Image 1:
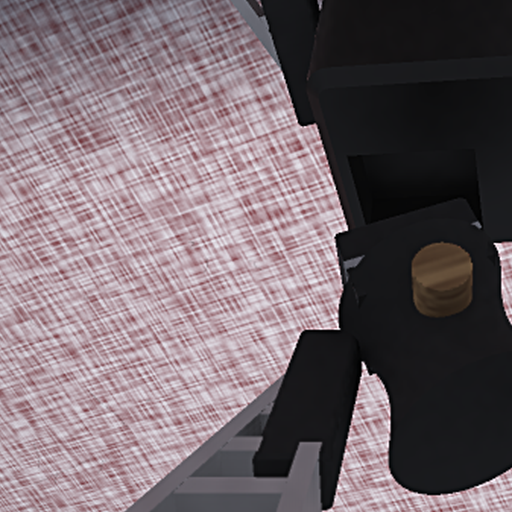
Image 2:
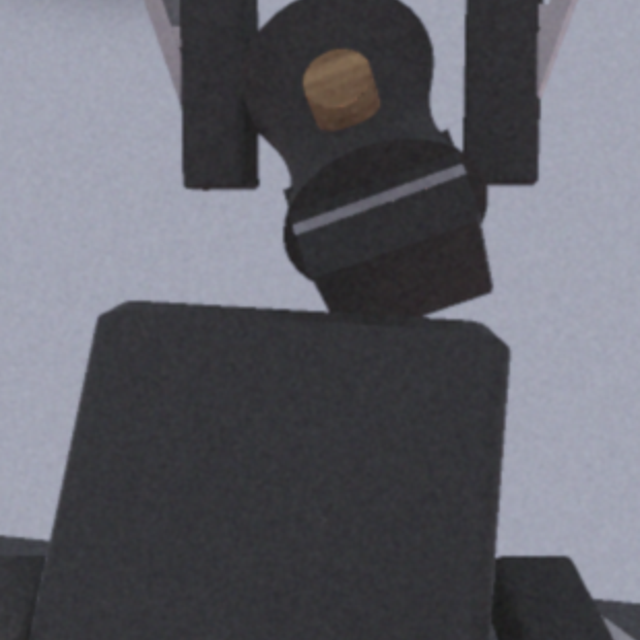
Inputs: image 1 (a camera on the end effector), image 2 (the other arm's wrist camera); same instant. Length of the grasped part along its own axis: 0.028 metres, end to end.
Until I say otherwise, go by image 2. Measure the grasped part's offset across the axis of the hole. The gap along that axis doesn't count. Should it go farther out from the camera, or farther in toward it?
Farther out from the camera, 1.8 mm.
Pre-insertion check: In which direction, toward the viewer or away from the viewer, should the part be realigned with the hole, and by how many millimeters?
Away from the viewer, 1.8 mm
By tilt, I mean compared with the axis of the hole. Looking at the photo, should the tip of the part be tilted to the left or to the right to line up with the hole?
To the left.
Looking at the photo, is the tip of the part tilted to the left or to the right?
To the right.
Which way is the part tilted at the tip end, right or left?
Right
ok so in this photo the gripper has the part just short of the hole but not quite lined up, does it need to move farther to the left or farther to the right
farther to the left
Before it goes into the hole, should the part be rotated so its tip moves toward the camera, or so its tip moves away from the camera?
It should be rotated so its tip moves away from the camera.
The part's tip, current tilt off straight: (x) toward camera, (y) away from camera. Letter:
x
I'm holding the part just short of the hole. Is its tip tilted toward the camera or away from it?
Toward the camera.
